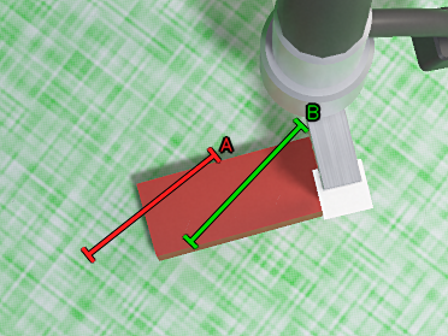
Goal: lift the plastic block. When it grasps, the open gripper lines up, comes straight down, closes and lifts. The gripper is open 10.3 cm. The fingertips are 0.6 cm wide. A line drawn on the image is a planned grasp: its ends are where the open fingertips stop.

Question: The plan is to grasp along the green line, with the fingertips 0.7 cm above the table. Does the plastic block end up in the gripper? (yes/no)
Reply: no
